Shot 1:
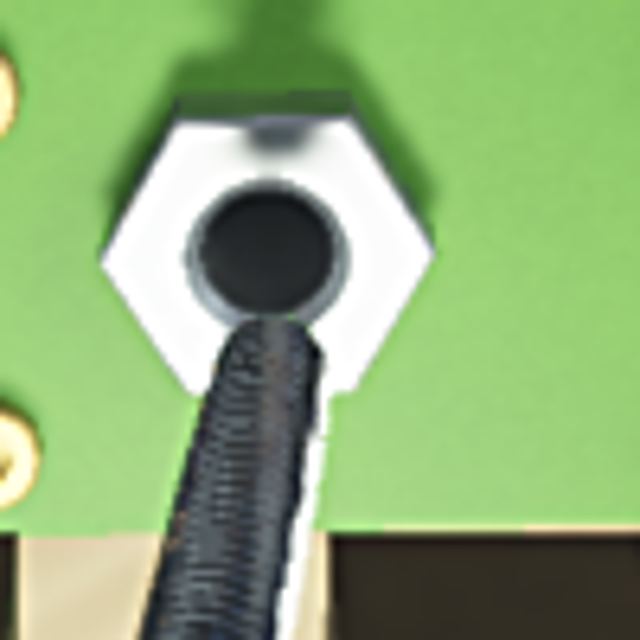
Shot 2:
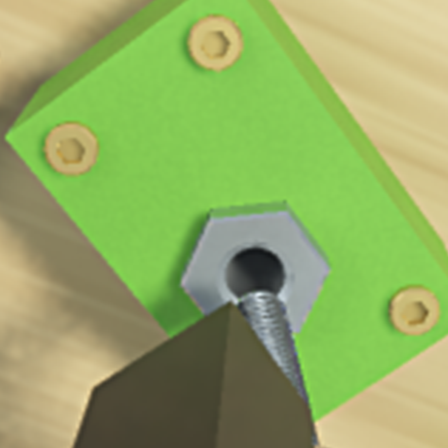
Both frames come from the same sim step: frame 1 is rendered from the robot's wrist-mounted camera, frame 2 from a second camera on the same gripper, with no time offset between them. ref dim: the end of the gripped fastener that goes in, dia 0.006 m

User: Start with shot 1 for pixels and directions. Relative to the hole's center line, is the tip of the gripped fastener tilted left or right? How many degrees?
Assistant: right, 5°

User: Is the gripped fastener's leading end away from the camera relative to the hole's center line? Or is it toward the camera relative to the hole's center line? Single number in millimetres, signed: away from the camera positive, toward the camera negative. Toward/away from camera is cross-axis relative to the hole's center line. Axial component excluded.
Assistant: 0.6

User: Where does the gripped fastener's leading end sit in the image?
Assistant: (272, 368)

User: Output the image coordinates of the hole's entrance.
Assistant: (267, 259)

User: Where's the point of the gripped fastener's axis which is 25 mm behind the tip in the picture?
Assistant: (217, 614)

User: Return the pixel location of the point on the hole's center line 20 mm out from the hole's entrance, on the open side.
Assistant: (267, 409)

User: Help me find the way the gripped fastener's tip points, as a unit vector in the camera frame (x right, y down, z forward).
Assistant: [0.12, -0.39, 0.92]

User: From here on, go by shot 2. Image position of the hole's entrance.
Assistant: (255, 278)

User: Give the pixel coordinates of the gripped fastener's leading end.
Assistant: (259, 314)

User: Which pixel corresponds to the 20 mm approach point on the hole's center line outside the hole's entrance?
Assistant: (256, 342)

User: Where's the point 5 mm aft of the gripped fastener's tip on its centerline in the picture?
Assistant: (263, 334)

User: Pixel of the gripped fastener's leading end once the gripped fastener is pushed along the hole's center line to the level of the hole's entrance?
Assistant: (258, 273)

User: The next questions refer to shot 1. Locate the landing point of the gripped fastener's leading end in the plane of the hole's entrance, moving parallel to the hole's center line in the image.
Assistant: (271, 271)
